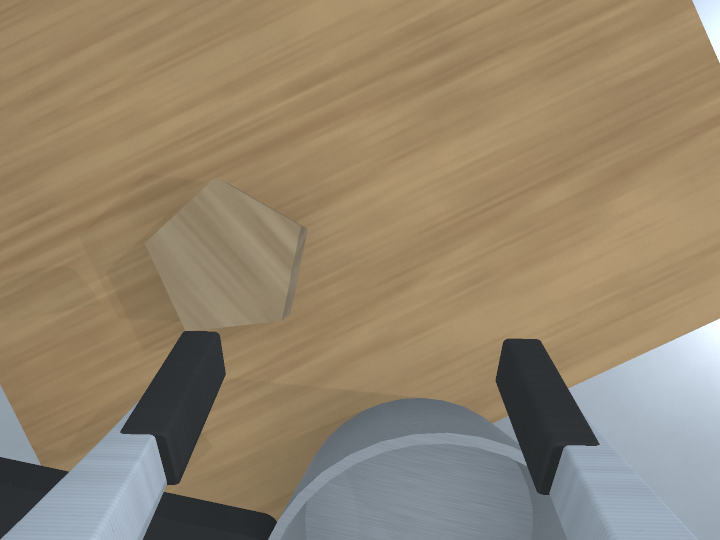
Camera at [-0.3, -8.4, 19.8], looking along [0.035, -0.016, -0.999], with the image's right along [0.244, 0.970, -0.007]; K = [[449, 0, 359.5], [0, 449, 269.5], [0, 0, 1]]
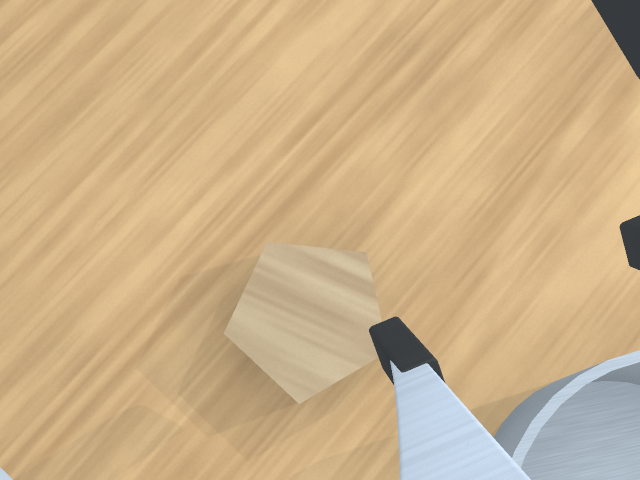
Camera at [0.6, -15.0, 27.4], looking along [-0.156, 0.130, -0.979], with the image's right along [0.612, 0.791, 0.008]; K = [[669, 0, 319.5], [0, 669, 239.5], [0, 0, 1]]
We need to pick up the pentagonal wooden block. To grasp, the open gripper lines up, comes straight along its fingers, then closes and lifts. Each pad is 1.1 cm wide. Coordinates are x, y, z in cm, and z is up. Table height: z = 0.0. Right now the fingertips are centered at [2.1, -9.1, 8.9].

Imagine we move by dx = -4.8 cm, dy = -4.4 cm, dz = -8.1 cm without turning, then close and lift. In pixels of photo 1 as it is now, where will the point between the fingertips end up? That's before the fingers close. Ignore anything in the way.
[232, 229]

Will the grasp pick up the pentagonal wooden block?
Yes.
